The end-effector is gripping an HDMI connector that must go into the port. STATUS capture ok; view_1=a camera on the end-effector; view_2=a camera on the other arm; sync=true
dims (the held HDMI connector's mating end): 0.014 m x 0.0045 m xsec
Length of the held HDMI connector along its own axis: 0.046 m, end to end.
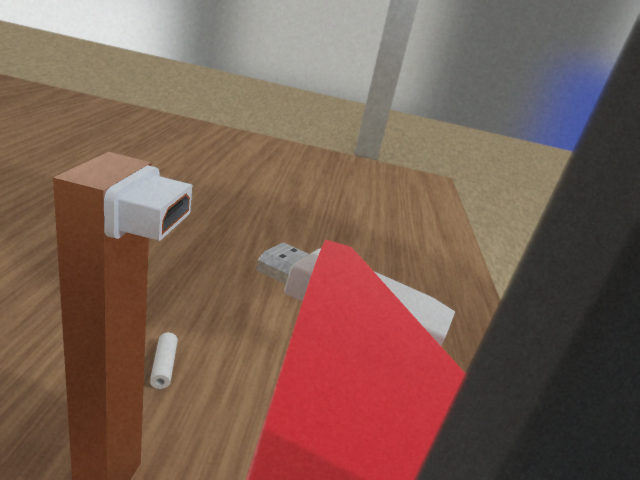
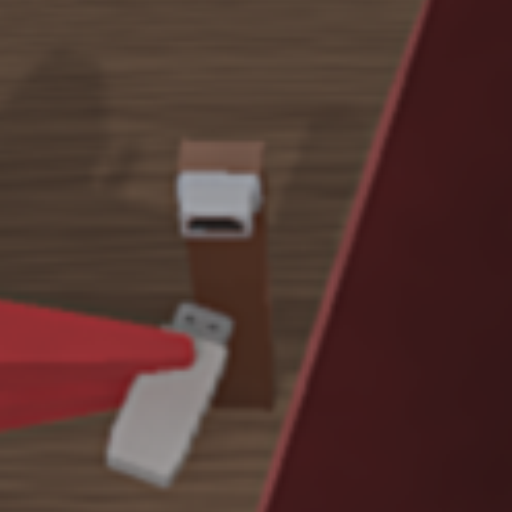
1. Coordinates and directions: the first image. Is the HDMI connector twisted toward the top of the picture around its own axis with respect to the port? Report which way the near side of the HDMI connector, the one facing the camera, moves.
Yes

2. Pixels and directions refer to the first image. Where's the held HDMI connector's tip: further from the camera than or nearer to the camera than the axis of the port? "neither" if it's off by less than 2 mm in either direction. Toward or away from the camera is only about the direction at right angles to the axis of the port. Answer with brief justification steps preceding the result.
The first image: tip at [271, 254], port at [176, 211]
The second image: tip at [207, 314], port at [215, 224]
Let g be the gap along the axis, d the offset away from the first image's camera, and s the offset downward in the first image
s ≈ 4.5 mm
In the first image it looks 24.3 mm out along the axis: 0.94 g + 0.35 d - 0.01 s = 24.3
In the second image it looks 0.8 mm across the axis (right is positive): 0.94 d - 0.34 s = 0.8
Solving: g = 25.0 mm, d = 2.5 mm
Answer: Further

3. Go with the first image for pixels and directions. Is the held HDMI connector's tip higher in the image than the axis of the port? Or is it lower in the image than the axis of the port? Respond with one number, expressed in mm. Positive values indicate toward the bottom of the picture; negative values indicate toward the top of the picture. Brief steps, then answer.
Tip at [271, 254], port at [176, 211]
Gap along the axis ≈ 25.1 mm
Pushed straight in, it lands at [175, 229]
Its miss has a component of 18.0 px toward the bottom of the picture
Scale that way ≈ 4.01 px/mm
Offset = 18.0 / 4.01 = 4.5 mm
Answer: +4.5

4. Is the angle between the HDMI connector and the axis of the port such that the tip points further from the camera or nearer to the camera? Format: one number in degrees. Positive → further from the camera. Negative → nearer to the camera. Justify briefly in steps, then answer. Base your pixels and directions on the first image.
If it were straight, the HDMI connector would be seen about 81° from end-on
It's seen about 69° from end-on
Its rear end leans 81 - 69 = 12° nearer to the camera, so its tip points further from the camera
Answer: +12
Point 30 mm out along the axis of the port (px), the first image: [293, 241]
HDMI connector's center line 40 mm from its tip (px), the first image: [421, 323]
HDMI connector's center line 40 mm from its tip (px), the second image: [146, 450]
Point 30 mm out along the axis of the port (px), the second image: [203, 318]
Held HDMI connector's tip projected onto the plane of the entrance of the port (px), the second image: [216, 237]

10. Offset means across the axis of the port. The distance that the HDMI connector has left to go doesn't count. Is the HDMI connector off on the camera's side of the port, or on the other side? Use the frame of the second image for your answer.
the other side

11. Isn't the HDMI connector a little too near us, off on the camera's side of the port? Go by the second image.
No
